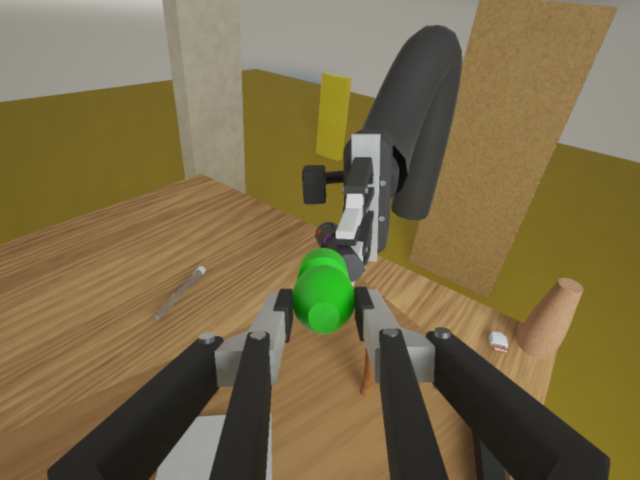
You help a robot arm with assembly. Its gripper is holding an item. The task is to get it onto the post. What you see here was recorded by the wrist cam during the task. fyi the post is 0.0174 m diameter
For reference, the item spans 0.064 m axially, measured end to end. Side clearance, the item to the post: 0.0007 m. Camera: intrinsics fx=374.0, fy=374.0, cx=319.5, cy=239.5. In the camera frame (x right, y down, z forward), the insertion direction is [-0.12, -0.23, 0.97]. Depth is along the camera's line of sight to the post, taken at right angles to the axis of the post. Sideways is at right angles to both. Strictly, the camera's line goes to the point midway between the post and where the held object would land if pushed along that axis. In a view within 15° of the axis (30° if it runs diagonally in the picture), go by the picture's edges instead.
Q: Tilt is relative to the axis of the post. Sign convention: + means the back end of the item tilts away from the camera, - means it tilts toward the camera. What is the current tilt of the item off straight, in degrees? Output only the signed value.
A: -5

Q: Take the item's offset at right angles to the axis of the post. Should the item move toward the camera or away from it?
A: away

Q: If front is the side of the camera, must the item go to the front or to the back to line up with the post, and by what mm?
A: To the back, 10.2 mm.

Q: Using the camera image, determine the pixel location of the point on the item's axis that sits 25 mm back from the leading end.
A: (323, 285)

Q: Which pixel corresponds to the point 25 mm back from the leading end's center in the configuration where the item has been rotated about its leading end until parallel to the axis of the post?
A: (329, 287)

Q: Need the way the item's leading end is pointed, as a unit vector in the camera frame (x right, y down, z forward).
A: [0.00, -0.19, 0.98]

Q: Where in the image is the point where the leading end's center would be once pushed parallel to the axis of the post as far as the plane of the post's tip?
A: (320, 264)

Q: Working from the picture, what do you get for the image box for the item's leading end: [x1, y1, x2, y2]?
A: [299, 248, 346, 293]

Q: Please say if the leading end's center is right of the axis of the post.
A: No

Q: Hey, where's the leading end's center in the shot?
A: (322, 270)

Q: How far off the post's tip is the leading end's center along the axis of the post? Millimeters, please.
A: 11.4 mm

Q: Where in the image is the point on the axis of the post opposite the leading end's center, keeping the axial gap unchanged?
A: (353, 275)

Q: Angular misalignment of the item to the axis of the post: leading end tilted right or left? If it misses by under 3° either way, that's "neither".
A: Right

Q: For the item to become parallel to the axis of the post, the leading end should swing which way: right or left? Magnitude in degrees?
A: 5° left

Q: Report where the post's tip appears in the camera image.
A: (349, 268)
